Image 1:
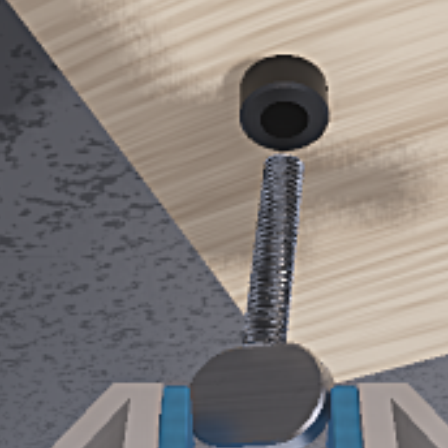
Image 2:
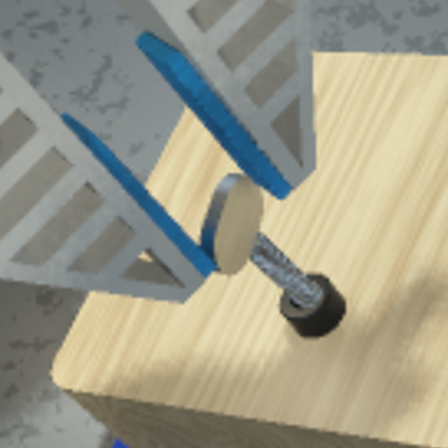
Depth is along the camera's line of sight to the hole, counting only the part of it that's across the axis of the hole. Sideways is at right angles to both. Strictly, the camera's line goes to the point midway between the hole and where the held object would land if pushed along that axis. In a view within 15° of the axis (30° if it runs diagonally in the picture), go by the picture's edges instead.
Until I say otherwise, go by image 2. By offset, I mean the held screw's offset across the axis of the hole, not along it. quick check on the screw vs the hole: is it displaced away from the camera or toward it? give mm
toward the camera, 3.5 mm

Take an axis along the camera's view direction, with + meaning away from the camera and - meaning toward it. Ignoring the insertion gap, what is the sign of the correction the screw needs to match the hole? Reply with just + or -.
+

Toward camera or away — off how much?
3.5 mm toward the camera.

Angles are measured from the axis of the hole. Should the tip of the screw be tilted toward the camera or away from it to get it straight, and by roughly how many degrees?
Toward the camera, 14°
